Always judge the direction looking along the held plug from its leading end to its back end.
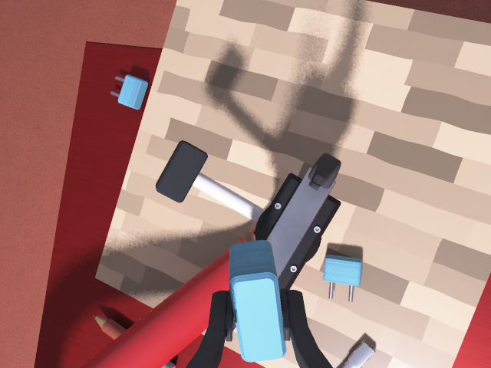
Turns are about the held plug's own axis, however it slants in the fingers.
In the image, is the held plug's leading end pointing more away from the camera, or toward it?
away

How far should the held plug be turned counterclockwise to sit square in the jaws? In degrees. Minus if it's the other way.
6.0

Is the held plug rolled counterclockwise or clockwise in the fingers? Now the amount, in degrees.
clockwise, 6.0°
